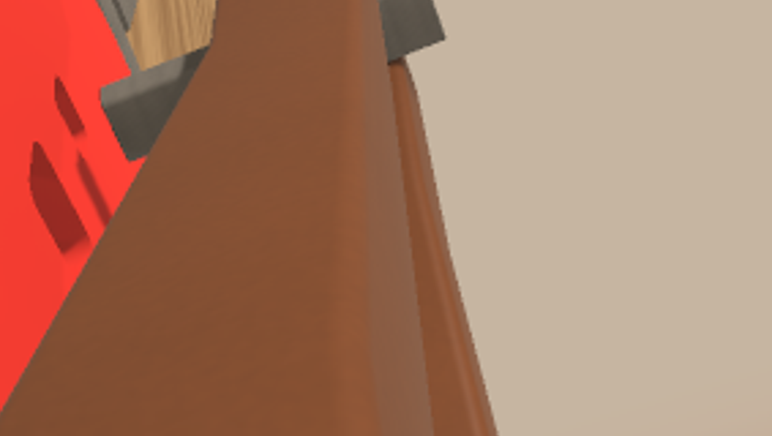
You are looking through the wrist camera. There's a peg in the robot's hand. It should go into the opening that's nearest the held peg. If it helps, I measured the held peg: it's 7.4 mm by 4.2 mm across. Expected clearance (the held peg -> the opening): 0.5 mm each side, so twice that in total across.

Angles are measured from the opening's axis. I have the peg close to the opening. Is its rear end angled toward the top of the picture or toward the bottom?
Top

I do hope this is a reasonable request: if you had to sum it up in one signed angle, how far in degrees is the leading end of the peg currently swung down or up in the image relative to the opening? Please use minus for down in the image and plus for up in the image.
-3°

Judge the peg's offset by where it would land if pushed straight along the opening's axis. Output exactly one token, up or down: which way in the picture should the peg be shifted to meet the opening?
up

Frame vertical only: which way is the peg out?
Toward the bottom

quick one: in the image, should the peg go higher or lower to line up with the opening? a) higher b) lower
a

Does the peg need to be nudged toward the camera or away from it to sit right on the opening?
Away from it

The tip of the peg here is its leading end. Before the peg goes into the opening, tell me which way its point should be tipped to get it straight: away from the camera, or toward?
Away
